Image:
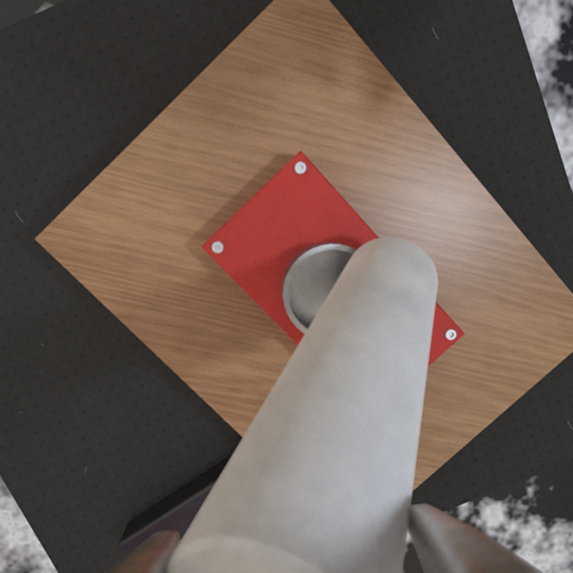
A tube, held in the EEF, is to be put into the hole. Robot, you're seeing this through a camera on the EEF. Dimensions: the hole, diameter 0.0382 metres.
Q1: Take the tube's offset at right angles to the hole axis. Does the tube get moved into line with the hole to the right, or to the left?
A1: left
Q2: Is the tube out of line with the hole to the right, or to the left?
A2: right
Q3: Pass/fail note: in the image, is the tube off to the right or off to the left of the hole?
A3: Off to the right
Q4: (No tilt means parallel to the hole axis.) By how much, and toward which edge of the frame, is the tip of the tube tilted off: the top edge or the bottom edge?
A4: 15.4° toward the top edge
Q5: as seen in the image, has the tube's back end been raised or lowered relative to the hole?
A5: it's been lowered.
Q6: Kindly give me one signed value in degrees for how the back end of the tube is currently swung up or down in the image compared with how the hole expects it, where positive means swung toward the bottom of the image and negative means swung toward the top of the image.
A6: +15.4°
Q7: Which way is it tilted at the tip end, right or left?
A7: right
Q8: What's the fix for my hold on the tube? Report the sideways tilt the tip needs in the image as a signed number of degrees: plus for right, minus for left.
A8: -22.1°
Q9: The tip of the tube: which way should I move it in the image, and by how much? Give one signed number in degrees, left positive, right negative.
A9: 22.1°
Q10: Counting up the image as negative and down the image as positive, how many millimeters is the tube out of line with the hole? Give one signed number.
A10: -6.9 mm
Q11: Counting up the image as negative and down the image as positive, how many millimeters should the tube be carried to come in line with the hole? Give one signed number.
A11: +6.9 mm
